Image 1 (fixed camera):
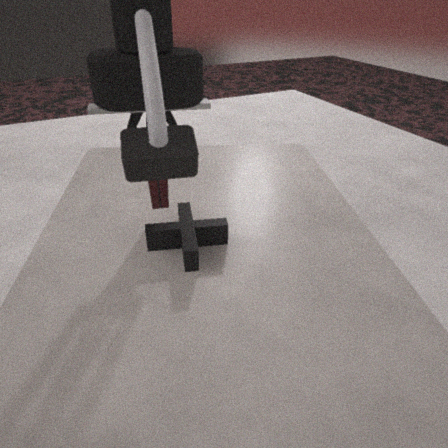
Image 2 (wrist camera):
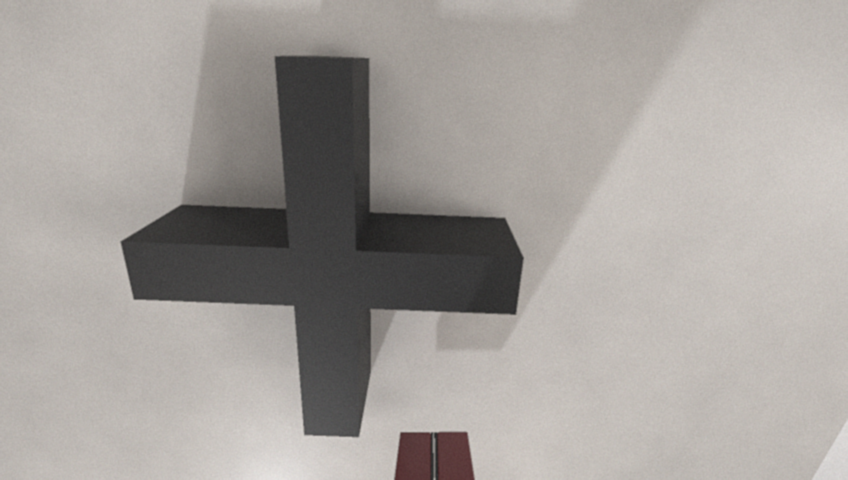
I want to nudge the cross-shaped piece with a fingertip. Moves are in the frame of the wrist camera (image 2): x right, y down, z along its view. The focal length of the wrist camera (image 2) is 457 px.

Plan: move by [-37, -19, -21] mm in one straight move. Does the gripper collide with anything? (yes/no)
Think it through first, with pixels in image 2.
Path of the gripper's tip: [433, 444] to [286, 406]
Height above the table: 16 mm to 28 mm
After 16 mm, a finger hits the cross-shaped piece at [362, 419].
Answer: yes
